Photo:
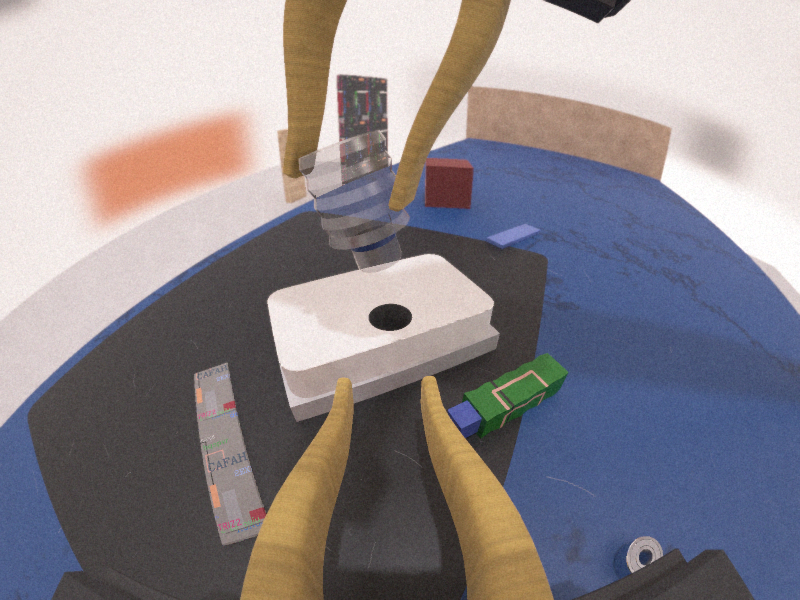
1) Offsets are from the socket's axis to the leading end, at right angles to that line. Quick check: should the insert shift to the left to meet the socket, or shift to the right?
It should shift to the right.

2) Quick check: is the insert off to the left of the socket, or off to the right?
It's off to the left.

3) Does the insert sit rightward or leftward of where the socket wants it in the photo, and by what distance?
Leftward, 3.5 mm

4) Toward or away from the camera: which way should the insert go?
Away from the camera

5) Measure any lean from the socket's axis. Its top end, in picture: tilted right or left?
left

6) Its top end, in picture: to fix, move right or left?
right

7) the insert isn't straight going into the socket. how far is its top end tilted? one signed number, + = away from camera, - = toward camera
+3°

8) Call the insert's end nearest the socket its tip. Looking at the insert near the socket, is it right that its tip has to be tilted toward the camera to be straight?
No

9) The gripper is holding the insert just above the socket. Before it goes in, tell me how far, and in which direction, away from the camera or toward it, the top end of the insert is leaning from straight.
3 degrees, away from the camera
